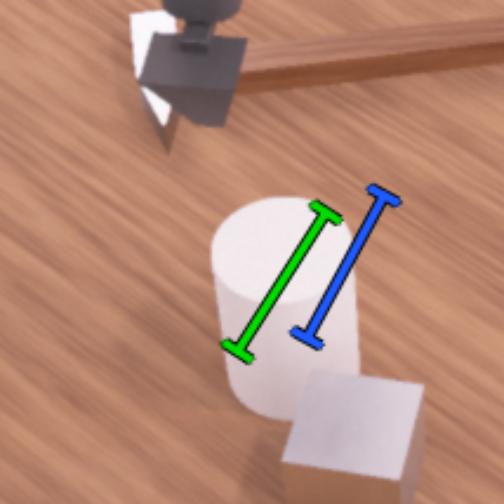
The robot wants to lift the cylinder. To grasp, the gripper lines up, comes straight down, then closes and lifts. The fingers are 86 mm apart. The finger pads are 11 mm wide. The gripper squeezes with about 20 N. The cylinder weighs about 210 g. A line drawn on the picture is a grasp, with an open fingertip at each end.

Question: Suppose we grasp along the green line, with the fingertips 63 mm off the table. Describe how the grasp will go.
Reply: It's held firmly, and lifts cleanly.
